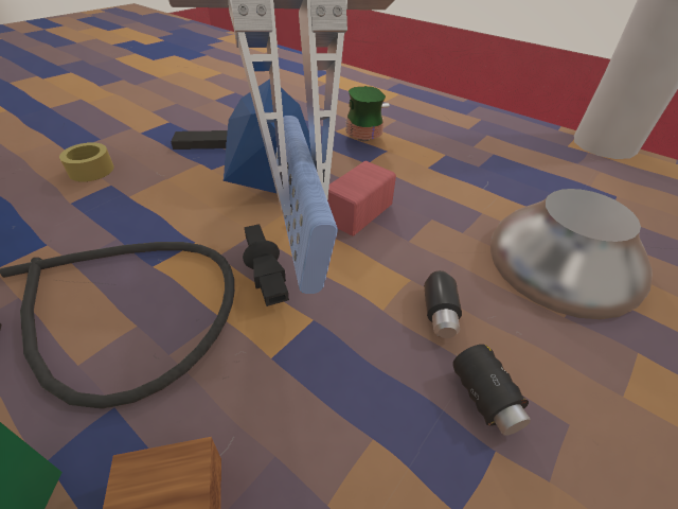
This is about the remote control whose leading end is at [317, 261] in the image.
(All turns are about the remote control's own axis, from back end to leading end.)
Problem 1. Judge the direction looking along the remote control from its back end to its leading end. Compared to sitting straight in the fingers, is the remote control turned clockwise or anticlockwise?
Anticlockwise
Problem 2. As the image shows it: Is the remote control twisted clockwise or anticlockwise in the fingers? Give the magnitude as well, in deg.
8.0° clockwise
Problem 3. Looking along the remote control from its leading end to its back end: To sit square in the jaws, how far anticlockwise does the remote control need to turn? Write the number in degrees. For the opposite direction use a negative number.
+8.0
